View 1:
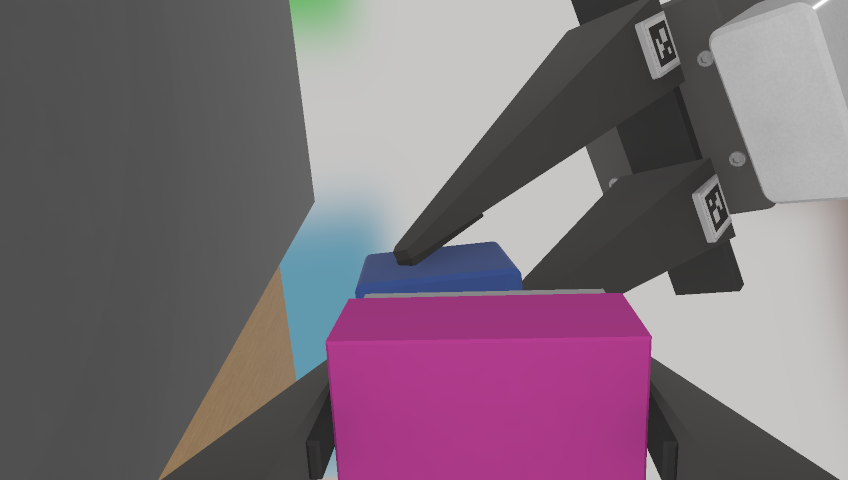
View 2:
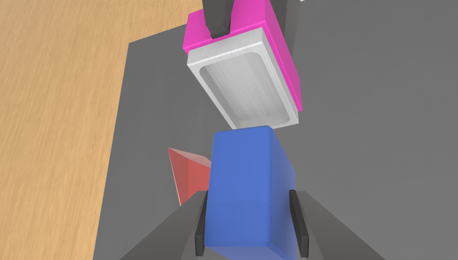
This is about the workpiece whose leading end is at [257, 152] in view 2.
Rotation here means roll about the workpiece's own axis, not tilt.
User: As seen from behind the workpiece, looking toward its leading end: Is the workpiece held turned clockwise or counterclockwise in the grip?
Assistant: Counterclockwise

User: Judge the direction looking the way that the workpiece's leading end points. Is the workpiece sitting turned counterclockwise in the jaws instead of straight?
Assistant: Yes
